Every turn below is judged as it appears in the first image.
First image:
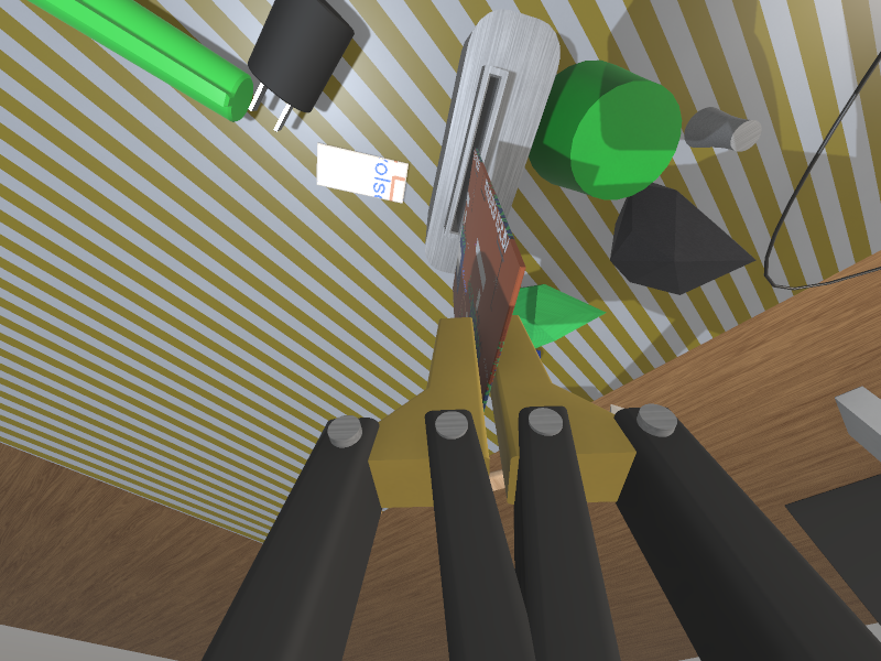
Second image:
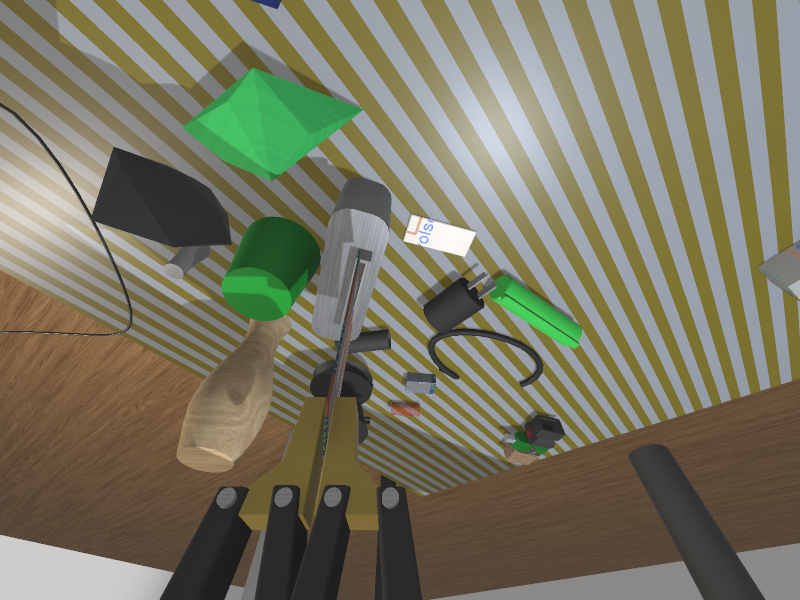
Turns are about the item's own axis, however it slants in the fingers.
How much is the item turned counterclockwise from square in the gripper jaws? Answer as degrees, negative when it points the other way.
-10
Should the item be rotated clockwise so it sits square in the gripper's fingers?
no
